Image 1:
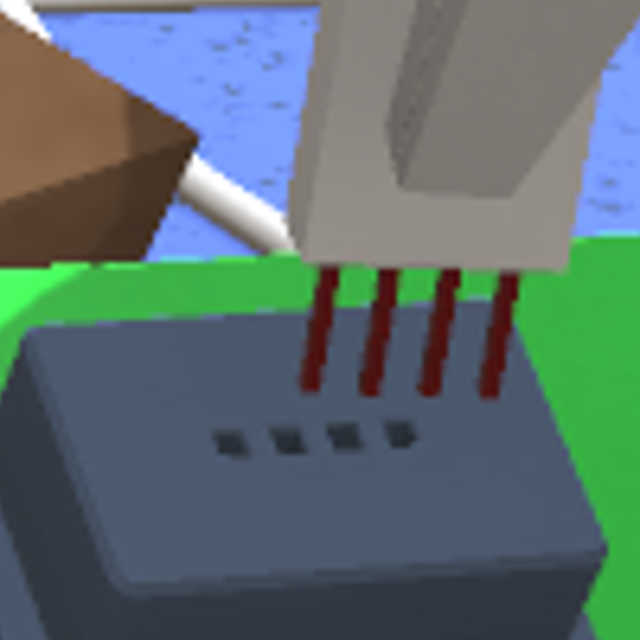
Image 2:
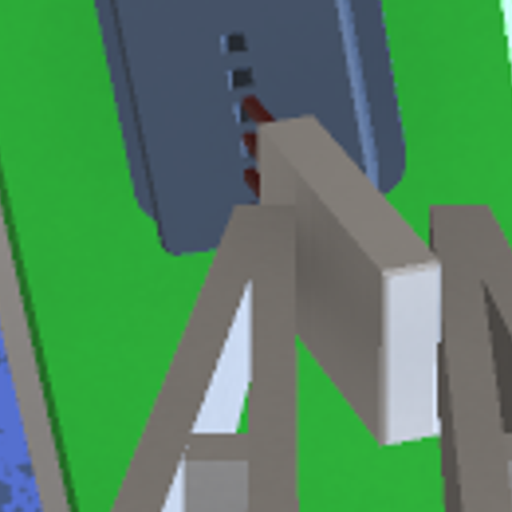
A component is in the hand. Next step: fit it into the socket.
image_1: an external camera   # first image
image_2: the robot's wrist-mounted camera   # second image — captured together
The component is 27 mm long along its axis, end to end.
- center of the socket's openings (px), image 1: [317, 438]

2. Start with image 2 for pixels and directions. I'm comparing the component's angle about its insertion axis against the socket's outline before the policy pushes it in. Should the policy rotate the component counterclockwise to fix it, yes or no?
Yes.
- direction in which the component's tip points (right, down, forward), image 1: [-0.12, 0.90, 0.43]
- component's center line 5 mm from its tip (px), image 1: [417, 285]
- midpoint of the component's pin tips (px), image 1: [398, 392]
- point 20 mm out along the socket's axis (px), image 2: [241, 256]
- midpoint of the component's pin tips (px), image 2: [248, 155]
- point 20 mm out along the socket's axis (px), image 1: [449, 112]

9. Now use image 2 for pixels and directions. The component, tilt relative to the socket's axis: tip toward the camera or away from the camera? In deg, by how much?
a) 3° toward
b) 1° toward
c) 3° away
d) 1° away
c

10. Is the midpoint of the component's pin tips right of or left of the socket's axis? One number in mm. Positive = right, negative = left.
+0.4
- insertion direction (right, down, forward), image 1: [-0.21, 0.69, 0.70]

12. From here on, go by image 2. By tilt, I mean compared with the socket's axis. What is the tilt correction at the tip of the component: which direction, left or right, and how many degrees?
Right, 20°

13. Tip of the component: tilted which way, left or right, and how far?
20° to the left
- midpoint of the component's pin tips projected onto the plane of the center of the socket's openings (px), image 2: [249, 134]
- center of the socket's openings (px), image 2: [244, 96]
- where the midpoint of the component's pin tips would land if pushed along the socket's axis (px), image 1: [379, 436]
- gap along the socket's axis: 2.8 mm

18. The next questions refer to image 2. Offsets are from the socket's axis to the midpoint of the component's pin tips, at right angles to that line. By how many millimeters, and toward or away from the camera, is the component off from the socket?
2.8 mm away from the camera.

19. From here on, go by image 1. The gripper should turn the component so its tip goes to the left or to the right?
So the tip goes to the left.

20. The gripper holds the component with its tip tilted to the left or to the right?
The tip is tilted to the right.
